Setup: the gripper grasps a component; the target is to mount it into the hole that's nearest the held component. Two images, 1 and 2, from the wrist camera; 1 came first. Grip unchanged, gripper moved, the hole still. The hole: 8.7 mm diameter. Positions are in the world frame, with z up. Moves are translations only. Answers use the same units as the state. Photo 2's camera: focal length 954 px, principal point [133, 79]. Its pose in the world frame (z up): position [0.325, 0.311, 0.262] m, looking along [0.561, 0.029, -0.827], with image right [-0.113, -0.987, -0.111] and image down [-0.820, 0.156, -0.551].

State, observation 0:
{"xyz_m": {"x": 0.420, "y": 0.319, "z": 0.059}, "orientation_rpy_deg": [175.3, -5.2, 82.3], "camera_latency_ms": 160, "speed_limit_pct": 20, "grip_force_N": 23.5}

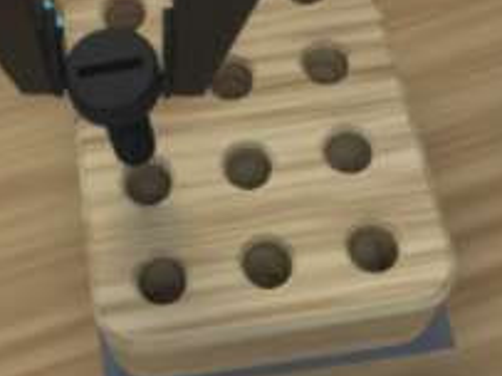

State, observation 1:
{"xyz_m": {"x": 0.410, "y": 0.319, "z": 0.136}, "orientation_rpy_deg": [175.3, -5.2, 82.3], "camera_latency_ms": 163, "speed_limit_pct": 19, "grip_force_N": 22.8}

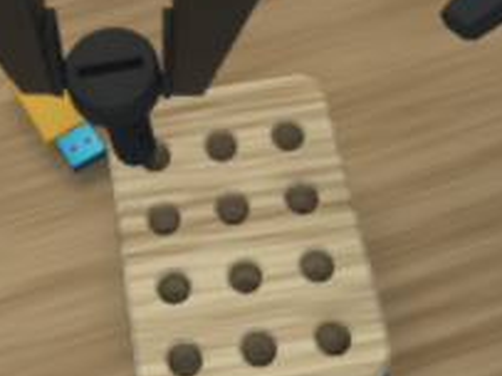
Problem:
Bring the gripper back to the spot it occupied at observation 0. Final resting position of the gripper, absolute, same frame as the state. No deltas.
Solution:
{"x": 0.420, "y": 0.319, "z": 0.059}
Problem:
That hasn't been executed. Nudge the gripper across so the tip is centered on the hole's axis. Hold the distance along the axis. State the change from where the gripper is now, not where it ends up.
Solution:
{"x": -0.003, "y": -0.002, "z": 0.000}
